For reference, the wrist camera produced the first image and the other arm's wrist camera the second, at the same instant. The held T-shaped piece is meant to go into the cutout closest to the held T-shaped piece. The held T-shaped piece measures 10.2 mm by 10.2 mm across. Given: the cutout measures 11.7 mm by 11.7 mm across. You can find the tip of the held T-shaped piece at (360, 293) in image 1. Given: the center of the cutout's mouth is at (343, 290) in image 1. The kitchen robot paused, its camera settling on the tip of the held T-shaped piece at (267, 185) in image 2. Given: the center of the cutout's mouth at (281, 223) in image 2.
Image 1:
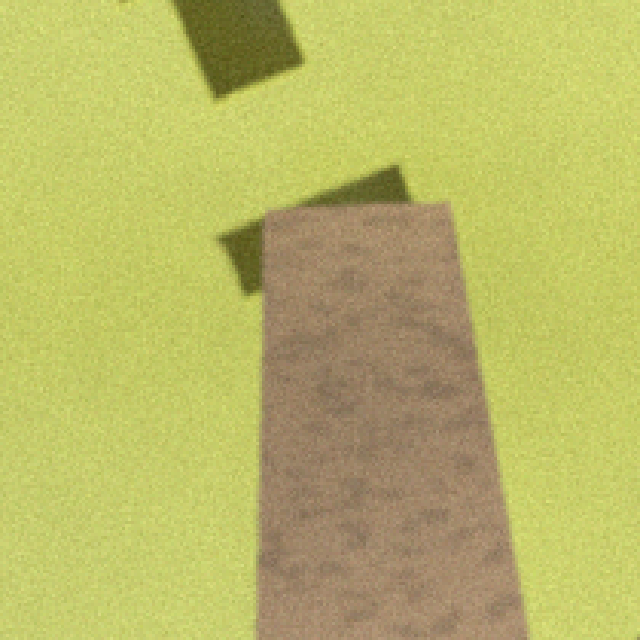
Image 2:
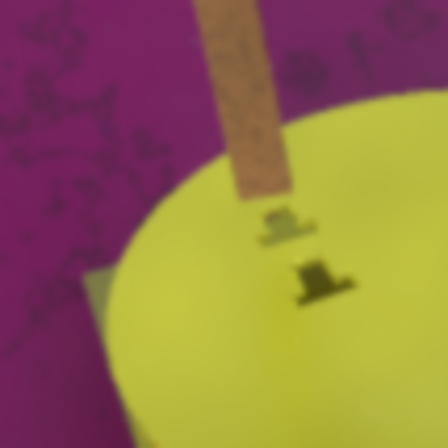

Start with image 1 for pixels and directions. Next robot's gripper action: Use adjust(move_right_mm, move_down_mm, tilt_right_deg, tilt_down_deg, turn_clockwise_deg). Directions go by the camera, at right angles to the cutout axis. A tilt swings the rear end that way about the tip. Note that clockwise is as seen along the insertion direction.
adjust(-1.3, 2.2, -3, -7, -20)
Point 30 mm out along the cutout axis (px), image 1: (322, 419)
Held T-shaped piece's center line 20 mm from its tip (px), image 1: (370, 427)
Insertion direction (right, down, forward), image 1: [0.07, -0.31, 0.95]
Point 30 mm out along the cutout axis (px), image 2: (260, 90)
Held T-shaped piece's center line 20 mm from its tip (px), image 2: (246, 88)
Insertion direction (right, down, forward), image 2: [0.15, 0.91, 0.39]
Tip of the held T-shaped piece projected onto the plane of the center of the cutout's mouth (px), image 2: (274, 230)
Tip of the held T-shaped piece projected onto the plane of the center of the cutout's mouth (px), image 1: (365, 254)
